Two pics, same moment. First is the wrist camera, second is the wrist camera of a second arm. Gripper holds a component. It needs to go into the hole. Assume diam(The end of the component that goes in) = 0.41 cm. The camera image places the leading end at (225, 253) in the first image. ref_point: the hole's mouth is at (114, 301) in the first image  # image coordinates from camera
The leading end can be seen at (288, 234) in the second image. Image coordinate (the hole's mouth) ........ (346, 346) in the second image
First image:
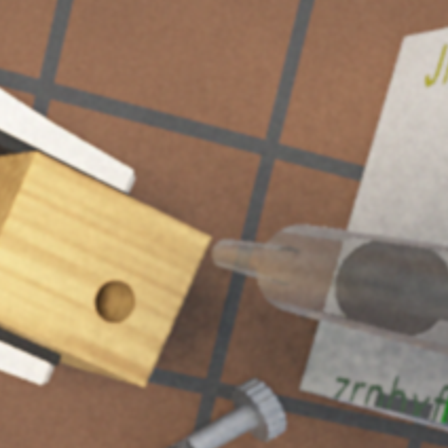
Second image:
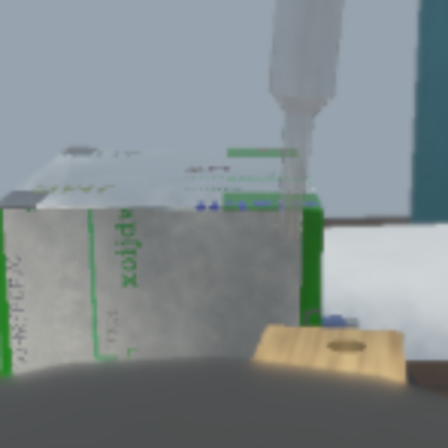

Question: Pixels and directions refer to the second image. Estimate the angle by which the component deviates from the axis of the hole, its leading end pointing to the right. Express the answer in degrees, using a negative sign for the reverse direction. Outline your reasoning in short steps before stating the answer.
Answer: Leading end at (288, 234)
30 mm back along its center line: (307, 20)
If it were straight, that would be at (290, 18)
The difference has a component of 17.5 px to the right
At about 7.4 px/mm, that's 17.5 / 7.4 = 2.4 mm
Its back end leans asin(2.4 / 30) = 5° that way, so its leading end points to the left
=> -5

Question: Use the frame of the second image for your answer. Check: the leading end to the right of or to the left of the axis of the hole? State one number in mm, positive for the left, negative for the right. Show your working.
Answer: Leading end at (288, 234), hole at (346, 346)
Gap along the axis ≈ 15.2 mm
Pushed straight in, it lands at (287, 334)
Its miss has a component of 59.3 px to the left
Scale that way ≈ 6.84 px/mm
Offset = 59.3 / 6.84 = 8.7 mm
=> 8.7

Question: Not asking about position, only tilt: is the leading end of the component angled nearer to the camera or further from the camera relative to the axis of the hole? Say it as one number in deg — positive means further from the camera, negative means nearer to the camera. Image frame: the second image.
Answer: 4

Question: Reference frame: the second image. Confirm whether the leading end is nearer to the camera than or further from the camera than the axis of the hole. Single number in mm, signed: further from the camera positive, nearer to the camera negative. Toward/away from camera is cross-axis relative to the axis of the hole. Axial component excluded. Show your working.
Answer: The second image: leading end at (288, 234), hole at (346, 346)
The first image: leading end at (225, 253), hole at (114, 301)
Let g be the gap along the axis, d the offset away from the second image's camera, and s the offset to the right in the second image
s ≈ -8.7 mm
In the second image it looks 15.9 mm out along the axis: 0.95 g + 0.32 d + 0.01 s = 15.9
In the first image it looks 11.8 mm out along the axis: 0.38 g + 0.91 d - 0.18 s = 11.8
Solving: g = 15.2 mm, d = 4.9 mm
=> 4.9
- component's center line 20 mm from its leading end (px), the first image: (296, 268)
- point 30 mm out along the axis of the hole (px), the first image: (222, 317)
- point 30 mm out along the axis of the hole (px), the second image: (352, 136)
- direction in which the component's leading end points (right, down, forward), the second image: [-0.09, 0.93, 0.34]
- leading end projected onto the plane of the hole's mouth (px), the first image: (171, 250)
